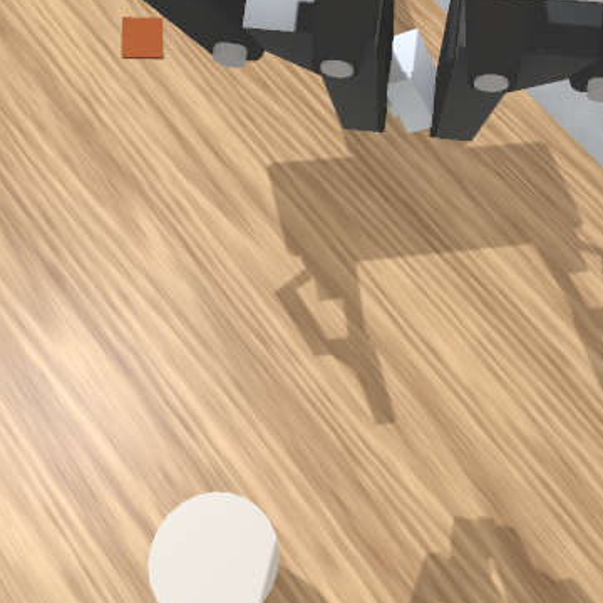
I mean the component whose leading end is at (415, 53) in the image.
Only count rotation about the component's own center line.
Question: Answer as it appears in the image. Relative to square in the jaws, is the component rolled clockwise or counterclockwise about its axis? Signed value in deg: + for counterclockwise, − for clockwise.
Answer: 28
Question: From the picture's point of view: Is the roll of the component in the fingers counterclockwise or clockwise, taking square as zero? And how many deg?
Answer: Counterclockwise, 28°
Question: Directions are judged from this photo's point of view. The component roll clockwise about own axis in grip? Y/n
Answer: No
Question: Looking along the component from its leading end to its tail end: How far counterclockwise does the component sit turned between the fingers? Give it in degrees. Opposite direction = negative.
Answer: -28
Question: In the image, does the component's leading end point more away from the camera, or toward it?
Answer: Away
